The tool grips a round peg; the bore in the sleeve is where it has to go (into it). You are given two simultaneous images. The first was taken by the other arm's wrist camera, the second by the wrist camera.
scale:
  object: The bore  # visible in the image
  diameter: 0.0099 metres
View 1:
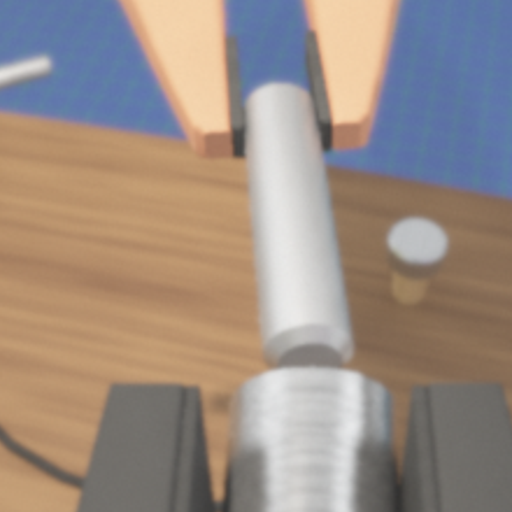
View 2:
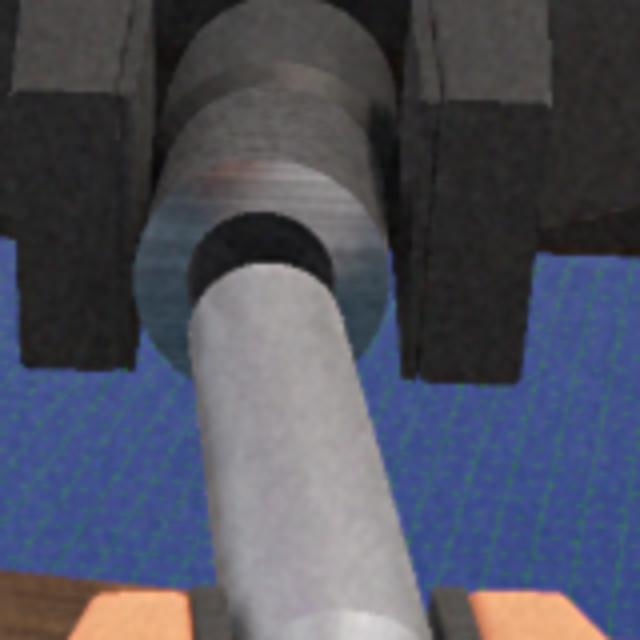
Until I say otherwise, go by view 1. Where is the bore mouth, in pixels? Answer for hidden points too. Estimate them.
[313, 411]
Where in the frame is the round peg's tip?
[309, 363]
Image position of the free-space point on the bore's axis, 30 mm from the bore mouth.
[318, 190]
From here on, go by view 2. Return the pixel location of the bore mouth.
[260, 282]
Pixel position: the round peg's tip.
[263, 325]
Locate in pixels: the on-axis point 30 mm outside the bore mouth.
[238, 462]
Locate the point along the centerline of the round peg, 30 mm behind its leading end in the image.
[311, 567]
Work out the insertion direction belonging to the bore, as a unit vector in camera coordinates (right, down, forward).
[0.12, -0.37, 0.92]
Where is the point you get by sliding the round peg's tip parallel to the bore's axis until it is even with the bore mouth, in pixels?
[267, 293]
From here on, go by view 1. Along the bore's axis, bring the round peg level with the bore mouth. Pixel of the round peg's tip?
[308, 414]
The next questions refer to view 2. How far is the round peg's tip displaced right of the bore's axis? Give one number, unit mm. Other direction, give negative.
0.5
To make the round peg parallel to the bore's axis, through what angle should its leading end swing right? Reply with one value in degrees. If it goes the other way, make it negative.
7
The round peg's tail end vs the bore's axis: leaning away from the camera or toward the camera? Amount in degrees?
Away, 4°
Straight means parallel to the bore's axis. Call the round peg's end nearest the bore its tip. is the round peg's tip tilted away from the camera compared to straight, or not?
no
